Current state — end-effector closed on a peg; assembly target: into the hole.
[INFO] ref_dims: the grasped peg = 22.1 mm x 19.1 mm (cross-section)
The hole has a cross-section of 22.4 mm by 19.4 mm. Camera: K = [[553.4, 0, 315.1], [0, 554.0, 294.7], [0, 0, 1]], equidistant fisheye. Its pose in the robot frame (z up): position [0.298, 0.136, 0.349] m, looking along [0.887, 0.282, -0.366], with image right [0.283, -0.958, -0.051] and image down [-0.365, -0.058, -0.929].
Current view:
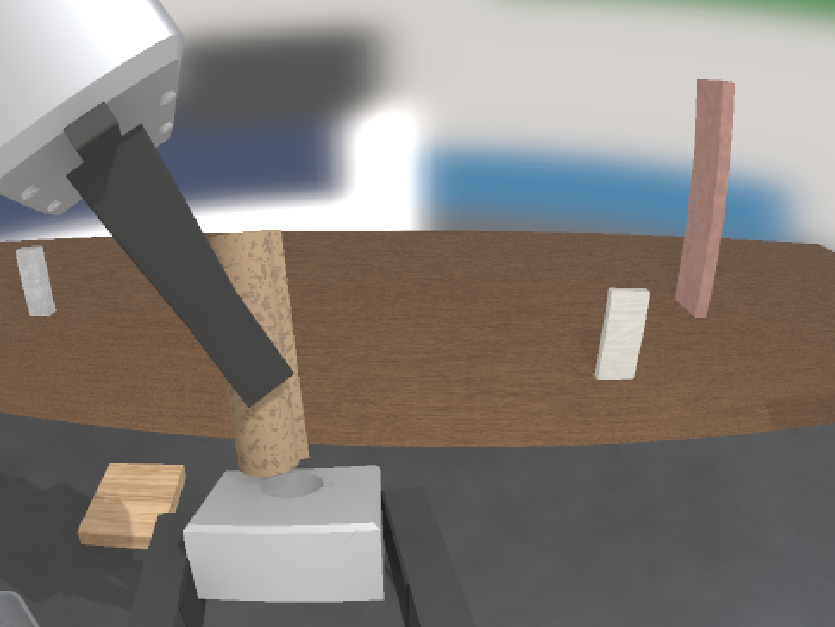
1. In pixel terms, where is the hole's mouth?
(291, 484)
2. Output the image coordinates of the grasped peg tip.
(269, 464)
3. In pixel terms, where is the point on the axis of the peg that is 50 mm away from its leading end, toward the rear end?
(247, 306)
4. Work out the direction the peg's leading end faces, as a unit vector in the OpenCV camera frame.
[0.12, 0.99, 0.09]
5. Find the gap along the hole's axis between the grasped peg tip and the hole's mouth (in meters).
0.0042 m
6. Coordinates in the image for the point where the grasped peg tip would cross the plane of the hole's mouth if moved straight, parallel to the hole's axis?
(270, 476)
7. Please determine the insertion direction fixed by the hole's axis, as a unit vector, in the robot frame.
[-0.28, -0.12, -0.95]
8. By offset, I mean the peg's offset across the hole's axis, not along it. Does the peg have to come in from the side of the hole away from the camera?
Yes
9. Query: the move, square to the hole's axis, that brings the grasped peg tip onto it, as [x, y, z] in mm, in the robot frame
[-5.2, -8.9, 2.7]
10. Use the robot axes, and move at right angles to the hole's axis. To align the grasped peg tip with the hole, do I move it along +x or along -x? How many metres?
-x, 0.0052 m
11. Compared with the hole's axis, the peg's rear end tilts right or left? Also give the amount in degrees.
left, 2°
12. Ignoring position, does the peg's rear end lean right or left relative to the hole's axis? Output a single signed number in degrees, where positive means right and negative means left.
-2
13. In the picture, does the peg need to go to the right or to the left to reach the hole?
It needs to go to the right.
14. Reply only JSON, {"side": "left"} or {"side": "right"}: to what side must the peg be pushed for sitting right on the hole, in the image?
{"side": "right"}
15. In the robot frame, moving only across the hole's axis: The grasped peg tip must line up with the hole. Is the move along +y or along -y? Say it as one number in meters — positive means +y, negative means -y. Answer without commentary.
-0.0089
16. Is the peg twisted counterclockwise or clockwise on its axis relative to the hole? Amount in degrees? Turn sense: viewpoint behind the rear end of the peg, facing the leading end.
counterclockwise, 28°
